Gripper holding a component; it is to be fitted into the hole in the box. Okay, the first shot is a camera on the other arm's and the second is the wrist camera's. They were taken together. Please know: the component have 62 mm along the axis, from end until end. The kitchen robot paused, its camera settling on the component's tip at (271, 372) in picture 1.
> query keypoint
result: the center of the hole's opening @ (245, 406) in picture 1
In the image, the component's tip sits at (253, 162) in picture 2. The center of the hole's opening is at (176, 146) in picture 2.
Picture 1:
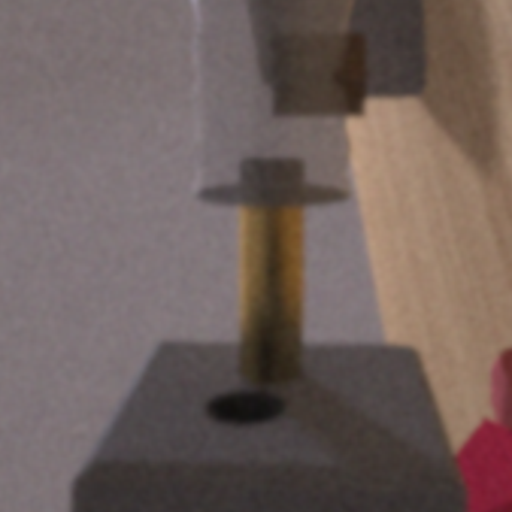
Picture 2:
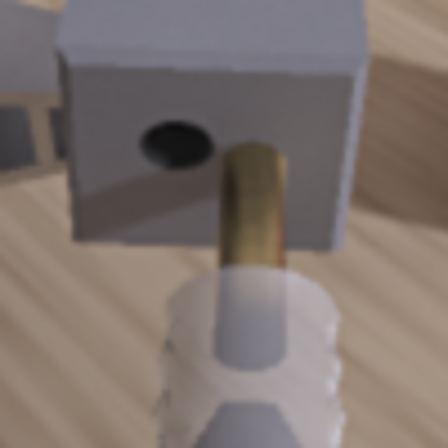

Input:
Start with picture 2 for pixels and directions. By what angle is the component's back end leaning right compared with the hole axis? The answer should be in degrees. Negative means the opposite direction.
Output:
0.0
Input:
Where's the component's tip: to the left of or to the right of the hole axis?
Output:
right
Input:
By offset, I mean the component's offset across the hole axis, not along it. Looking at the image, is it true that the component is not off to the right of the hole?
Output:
No
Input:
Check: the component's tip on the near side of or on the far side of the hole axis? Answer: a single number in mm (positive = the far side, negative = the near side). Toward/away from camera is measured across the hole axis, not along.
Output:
2
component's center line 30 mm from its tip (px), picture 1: (272, 41)
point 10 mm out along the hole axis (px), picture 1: (246, 286)
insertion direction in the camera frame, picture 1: [-0.01, 1.00, 0.04]
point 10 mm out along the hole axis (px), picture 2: (169, 237)
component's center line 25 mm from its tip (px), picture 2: (248, 420)
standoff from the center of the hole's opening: 0 mm
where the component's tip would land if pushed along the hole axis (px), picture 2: (253, 160)
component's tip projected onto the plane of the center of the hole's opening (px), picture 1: (271, 374)
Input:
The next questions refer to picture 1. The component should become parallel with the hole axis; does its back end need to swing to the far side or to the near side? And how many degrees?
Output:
0.0 deg
